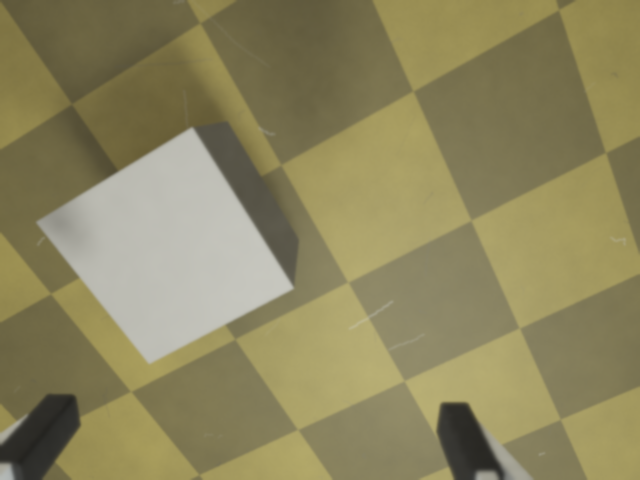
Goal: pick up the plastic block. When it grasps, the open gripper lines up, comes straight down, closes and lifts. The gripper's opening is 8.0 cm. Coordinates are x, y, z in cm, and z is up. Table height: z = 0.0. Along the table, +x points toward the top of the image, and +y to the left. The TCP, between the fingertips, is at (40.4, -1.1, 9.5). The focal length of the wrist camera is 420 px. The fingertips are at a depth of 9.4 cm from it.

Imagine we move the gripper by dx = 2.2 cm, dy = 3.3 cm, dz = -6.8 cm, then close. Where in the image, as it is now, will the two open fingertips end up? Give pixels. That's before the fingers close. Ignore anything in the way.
(77, 231) and (301, 237)

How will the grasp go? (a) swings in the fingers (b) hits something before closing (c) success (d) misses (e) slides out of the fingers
c
